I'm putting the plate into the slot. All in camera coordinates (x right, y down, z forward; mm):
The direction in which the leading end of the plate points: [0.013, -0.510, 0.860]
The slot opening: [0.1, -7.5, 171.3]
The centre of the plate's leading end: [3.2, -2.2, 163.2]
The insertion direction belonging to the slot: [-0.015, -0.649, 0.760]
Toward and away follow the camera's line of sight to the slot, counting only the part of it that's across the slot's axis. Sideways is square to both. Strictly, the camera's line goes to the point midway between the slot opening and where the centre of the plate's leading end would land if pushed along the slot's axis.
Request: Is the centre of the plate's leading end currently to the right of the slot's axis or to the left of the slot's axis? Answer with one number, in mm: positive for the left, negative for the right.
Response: -3.0
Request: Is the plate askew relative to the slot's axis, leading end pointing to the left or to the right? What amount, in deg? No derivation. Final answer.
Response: right, 1°
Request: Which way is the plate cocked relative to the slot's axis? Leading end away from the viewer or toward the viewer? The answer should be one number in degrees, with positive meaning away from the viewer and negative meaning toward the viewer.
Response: +10
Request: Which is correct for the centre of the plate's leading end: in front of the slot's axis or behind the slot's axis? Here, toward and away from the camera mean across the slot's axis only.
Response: in front
